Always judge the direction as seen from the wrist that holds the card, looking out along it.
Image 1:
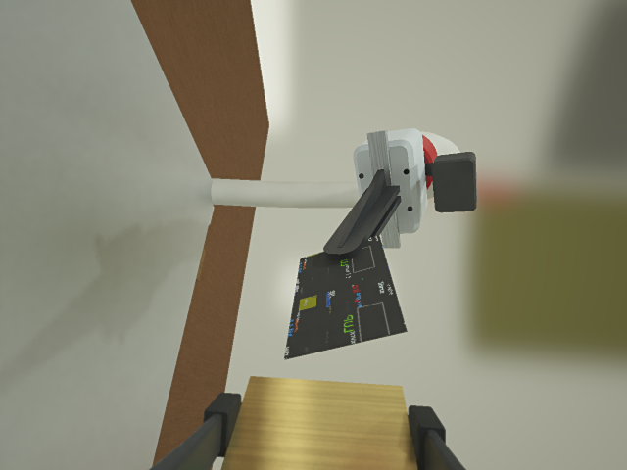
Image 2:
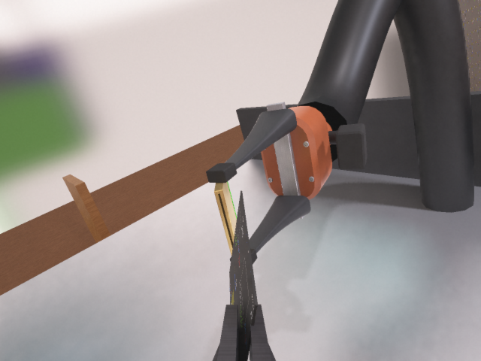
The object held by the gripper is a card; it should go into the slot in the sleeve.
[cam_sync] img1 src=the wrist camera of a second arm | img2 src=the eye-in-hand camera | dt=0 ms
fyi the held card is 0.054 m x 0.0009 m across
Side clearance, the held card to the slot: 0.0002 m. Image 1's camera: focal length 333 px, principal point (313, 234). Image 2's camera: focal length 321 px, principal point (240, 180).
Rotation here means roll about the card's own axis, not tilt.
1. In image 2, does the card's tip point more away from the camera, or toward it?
away
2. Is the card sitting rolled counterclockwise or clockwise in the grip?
clockwise
